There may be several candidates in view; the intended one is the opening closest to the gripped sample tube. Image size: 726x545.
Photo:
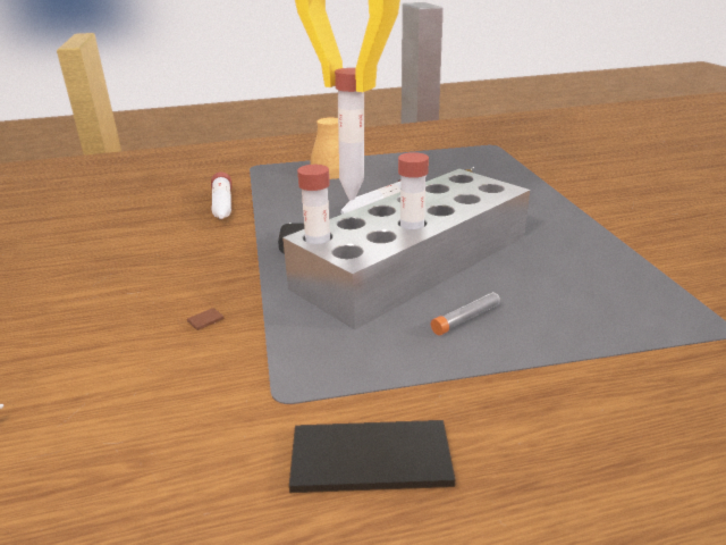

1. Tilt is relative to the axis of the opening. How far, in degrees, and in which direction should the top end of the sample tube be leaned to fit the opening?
2° to the left

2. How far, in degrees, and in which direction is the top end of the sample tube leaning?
2° to the right
